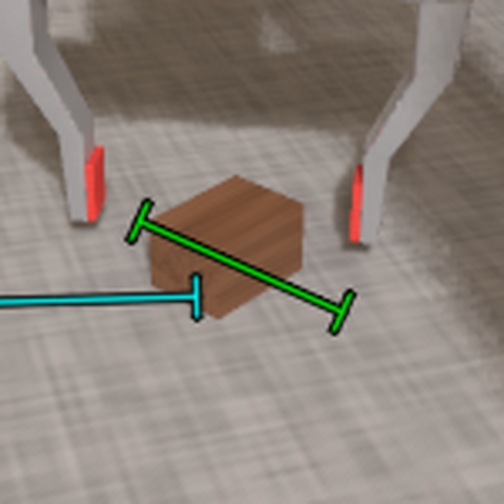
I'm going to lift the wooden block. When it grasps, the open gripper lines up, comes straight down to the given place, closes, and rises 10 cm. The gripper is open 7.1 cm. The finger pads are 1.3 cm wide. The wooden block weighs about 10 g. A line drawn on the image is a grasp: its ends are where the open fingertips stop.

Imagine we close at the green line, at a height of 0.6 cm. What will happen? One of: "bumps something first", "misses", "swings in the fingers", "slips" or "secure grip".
secure grip
